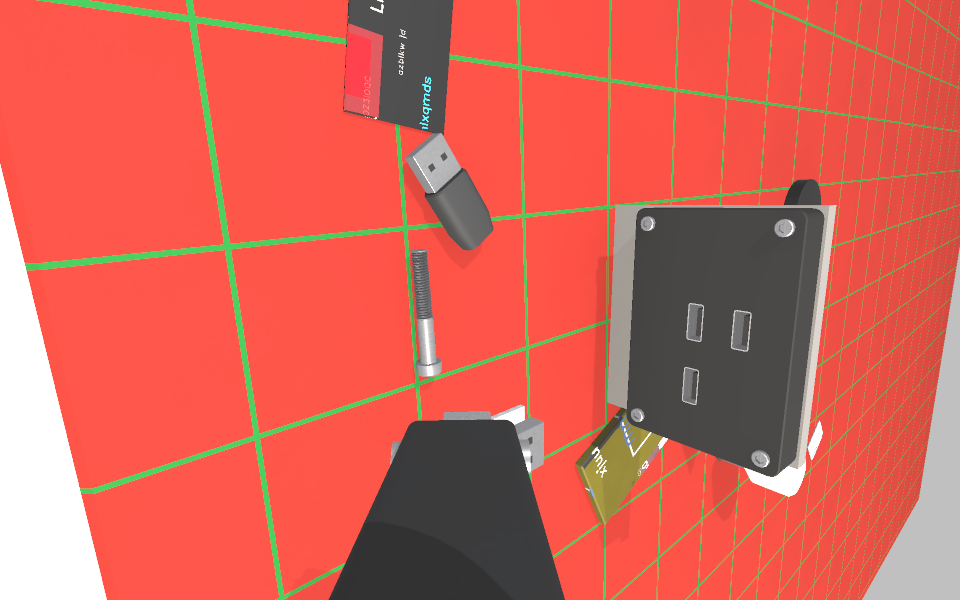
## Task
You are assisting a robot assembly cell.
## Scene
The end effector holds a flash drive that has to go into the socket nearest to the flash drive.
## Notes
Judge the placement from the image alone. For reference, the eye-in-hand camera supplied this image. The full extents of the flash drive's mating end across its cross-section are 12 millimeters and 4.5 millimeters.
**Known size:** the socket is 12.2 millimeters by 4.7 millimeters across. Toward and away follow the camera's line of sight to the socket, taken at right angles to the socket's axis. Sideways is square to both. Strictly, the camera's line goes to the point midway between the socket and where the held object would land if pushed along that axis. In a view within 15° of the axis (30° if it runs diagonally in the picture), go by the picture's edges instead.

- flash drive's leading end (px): x=537, y=440
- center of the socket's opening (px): x=690, y=385
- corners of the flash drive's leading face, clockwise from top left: x=531, y=416, x=544, y=421, x=544, y=464, x=531, y=458
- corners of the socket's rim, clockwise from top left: x=685, y=367, x=698, y=370, x=695, y=404, x=682, y=400
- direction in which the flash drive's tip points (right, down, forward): [0.72, -0.14, 0.68]
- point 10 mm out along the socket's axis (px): x=675, y=392
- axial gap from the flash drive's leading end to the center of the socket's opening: 74.0 mm
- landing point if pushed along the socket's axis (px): x=683, y=377

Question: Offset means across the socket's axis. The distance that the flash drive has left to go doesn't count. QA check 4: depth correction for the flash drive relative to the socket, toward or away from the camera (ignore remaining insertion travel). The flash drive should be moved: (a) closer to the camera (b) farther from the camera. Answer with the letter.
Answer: a

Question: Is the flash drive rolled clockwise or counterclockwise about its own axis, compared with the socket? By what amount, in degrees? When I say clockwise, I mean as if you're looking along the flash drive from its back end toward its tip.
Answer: 0 degrees
